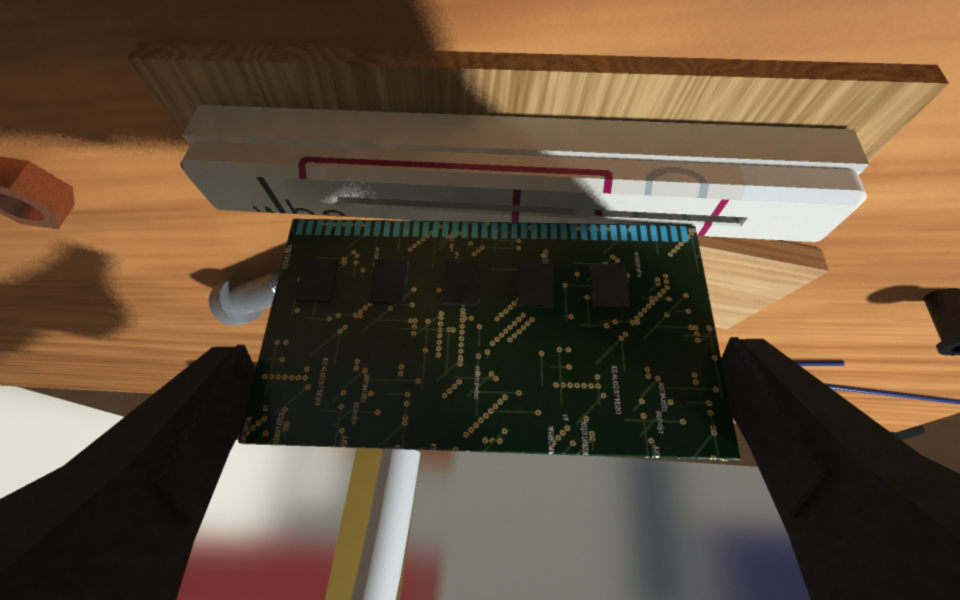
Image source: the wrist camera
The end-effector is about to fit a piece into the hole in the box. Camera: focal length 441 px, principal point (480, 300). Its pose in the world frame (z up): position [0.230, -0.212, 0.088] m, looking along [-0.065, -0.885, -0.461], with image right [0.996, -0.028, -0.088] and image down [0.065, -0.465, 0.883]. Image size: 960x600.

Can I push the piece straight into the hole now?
No. Swing the piece's tail end 3° left and 4° to the near side, pivoting on its leading end. Move the piece 8.3 mm right and 1.8 mm to the near side. Then slide it straight in.
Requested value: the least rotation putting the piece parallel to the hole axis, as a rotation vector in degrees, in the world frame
[-4, -3, 0]
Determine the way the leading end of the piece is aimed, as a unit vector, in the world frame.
[-0.05, 0.06, -1.00]
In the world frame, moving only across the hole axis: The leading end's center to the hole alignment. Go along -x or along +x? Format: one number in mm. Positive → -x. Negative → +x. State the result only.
-8.3
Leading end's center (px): (491, 223)
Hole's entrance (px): (532, 211)
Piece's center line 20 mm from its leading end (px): (488, 313)
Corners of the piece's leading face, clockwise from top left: (301, 218), (685, 224), (682, 229), (304, 222)
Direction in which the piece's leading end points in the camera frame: [0.03, -0.91, 0.41]
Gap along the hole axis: 2.4 mm
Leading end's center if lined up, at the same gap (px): (532, 220)
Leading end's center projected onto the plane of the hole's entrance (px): (491, 214)
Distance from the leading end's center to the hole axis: 8.5 mm
